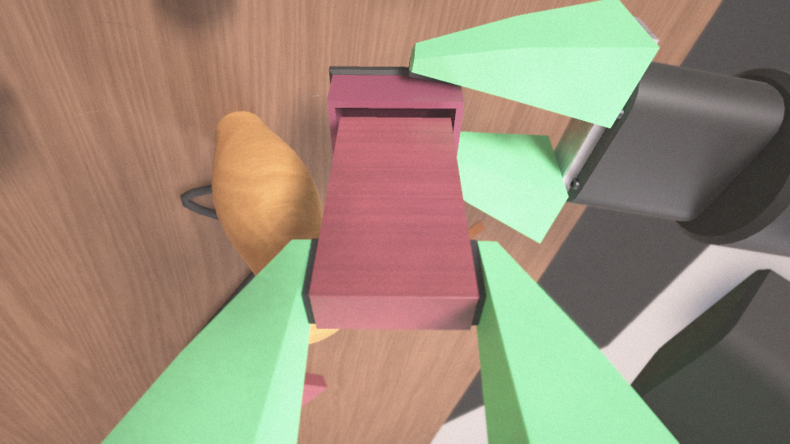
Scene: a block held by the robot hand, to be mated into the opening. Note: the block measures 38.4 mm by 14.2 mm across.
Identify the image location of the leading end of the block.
(395, 134)
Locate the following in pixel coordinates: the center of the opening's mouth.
(395, 130)
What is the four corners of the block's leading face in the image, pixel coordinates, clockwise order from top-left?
(340, 116), (450, 117), (446, 151), (343, 150)
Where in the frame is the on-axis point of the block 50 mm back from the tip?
(394, 237)
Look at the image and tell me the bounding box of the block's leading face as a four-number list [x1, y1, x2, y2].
[340, 116, 450, 151]
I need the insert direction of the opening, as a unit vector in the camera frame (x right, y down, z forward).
[0.01, -0.71, 0.70]
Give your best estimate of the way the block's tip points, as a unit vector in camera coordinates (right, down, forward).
[0.01, -0.71, 0.70]
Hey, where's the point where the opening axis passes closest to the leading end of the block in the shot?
(395, 134)
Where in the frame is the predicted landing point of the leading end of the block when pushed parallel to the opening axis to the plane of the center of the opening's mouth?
(395, 130)
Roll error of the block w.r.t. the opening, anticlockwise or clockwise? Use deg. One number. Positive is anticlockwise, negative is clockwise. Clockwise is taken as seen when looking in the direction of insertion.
0
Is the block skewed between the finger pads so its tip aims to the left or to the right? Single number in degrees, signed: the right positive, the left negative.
0
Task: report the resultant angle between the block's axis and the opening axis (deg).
0 degrees
